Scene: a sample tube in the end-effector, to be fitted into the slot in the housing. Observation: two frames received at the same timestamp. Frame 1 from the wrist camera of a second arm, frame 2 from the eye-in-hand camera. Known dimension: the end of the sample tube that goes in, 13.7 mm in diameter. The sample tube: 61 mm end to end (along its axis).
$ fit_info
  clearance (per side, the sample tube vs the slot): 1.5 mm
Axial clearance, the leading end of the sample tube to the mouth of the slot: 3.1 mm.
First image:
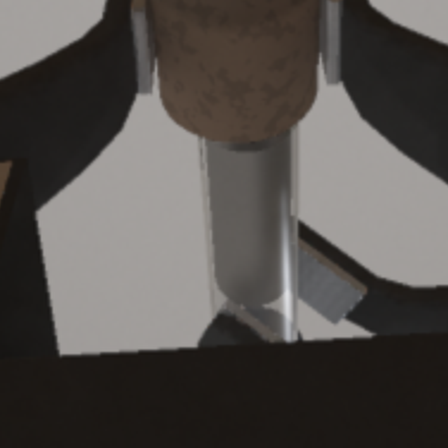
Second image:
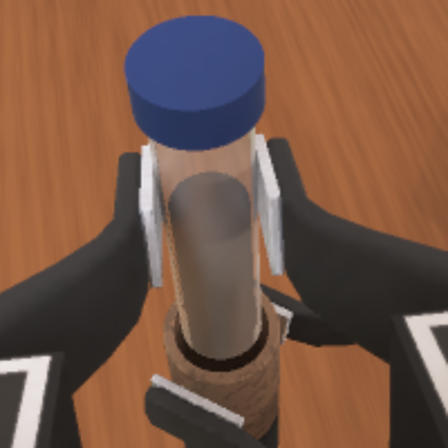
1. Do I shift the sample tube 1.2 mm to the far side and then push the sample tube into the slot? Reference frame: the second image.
Yes. It's already straight, so go ahead.
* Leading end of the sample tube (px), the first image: (247, 107)
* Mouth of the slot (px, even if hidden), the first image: (238, 85)
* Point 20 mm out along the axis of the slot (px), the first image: (242, 192)
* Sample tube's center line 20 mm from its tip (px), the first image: (250, 209)
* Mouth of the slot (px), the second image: (221, 327)
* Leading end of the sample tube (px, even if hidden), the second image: (221, 324)
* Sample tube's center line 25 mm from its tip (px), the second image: (213, 240)
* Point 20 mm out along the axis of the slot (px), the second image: (215, 263)
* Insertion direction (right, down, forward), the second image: [0.04, 0.69, 0.72]
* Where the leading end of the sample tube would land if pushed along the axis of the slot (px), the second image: (222, 333)
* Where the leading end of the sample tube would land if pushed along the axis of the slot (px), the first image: (246, 89)
